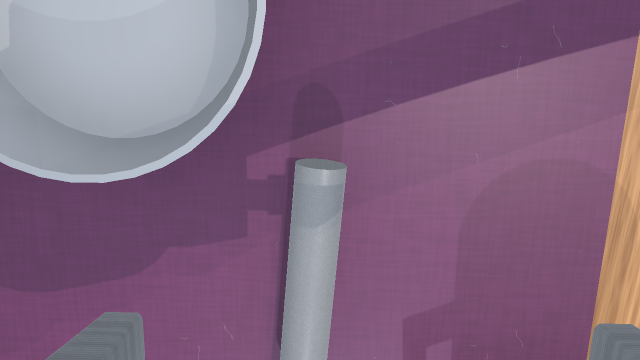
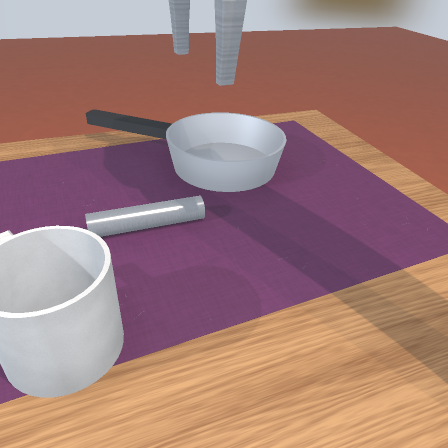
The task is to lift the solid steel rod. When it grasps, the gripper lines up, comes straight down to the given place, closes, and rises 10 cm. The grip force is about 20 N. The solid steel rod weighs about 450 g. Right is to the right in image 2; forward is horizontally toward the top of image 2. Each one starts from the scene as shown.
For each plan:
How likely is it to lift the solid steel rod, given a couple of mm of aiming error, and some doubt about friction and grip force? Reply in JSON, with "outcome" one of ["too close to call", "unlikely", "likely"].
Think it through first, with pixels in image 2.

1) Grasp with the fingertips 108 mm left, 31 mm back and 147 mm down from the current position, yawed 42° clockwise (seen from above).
Open fingertips: (59, 254) and (113, 203)
Their height above the table: 13 mm
Way in: clear.
The fingers overlap it by 12 mm from their tips.
They meet a corner or a slope.
That's too steep for friction to hold.
Answer: {"outcome": "unlikely"}

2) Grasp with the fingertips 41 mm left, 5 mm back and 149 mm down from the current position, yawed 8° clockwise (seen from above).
Open fingertips: (154, 193) and (167, 241)
Their height above the table: 11 mm
Way in: clear.
The fingers overlap it by 14 mm from their tips.
Width at the pads: 24 mm
Once gripped, the pads press on it head-on.
Weight: about 450 g
Center of mass: (147, 216), 14 mm horizontally from the middle of where it's gripped
The pads can hold that.
Answer: {"outcome": "likely"}
